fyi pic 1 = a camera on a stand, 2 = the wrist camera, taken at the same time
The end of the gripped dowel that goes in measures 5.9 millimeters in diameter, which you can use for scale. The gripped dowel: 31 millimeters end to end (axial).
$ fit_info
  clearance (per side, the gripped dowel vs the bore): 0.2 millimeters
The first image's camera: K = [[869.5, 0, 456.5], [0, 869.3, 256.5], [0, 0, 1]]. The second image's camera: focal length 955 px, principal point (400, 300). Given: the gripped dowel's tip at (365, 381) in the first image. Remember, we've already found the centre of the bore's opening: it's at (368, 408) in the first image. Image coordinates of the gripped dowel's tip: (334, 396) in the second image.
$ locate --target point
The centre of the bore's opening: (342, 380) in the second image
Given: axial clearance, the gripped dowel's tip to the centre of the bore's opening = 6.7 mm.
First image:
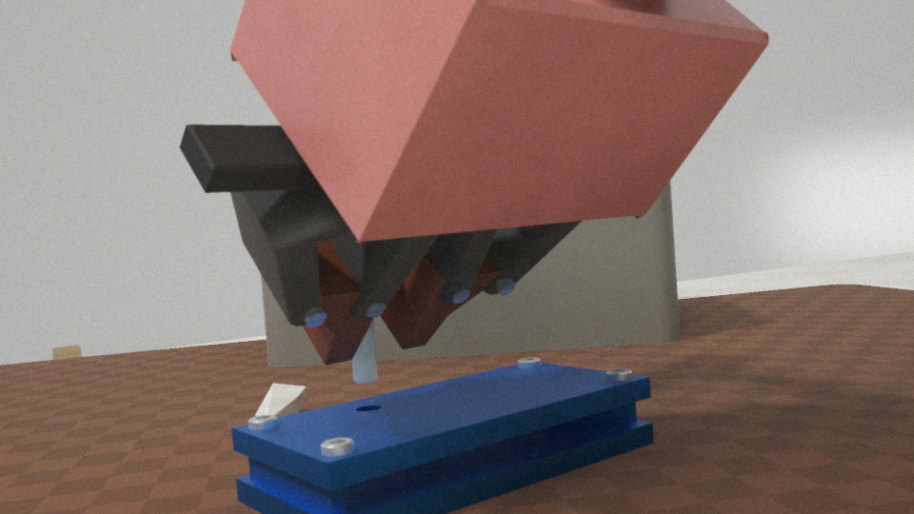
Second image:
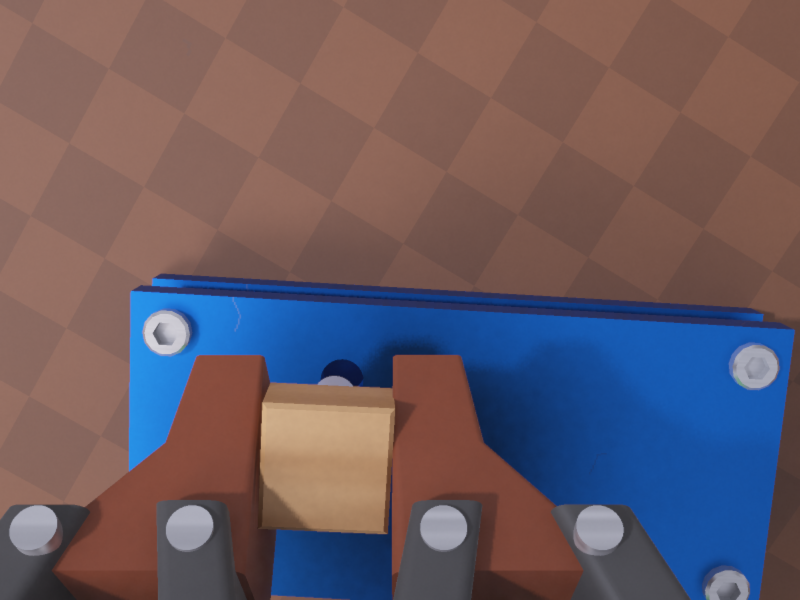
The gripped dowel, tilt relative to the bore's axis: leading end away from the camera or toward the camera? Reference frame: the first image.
Toward

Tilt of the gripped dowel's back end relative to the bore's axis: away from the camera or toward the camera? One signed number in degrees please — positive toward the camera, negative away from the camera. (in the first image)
-2

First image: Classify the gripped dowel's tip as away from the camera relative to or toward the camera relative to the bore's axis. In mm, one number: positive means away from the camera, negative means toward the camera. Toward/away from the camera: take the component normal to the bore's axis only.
-1

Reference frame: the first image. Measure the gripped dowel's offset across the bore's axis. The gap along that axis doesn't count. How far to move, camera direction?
1 mm away from the camera.

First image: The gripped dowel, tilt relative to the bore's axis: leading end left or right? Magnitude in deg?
Left, 1°
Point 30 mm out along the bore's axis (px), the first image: (358, 286)
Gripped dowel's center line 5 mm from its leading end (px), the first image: (364, 361)
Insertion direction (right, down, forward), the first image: [0.07, 1.00, 0.05]
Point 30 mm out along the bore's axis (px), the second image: (326, 447)
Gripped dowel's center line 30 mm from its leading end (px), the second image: (326, 466)
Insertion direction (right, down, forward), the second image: [0.00, -0.17, 0.99]
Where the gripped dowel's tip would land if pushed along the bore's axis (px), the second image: (337, 383)
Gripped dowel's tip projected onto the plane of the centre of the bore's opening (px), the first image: (367, 409)
